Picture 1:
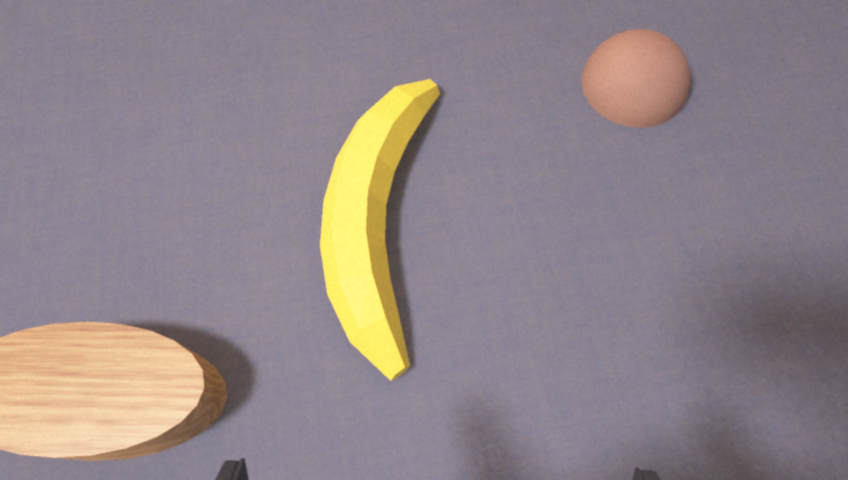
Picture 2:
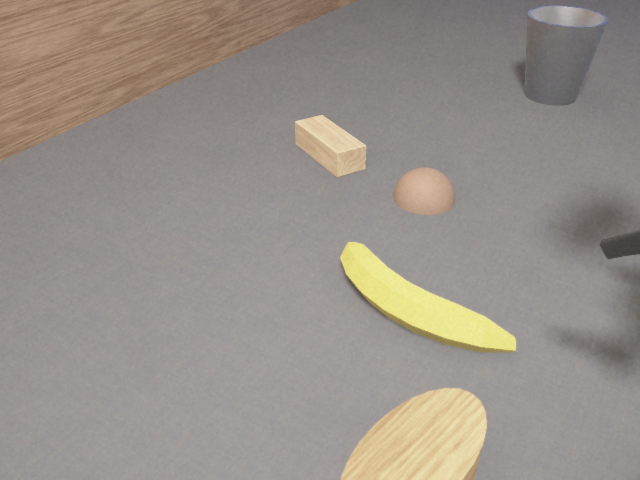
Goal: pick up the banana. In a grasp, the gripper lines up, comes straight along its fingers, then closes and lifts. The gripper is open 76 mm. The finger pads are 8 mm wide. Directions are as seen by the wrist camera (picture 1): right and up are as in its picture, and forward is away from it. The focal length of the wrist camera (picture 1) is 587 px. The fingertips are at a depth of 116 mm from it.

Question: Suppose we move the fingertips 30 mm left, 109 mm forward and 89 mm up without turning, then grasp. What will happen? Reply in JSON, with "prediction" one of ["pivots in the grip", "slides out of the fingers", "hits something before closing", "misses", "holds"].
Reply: {"prediction": "misses"}

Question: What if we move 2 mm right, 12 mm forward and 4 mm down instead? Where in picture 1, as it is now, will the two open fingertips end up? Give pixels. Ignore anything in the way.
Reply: [273, 466] and [619, 474]

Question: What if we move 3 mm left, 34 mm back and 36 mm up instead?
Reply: [154, 315] and [693, 323]

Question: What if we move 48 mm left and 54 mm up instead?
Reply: [8, 204] and [387, 208]

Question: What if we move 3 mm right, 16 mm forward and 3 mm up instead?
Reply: [283, 430] and [620, 438]

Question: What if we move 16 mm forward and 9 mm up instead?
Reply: [269, 403] and [605, 410]
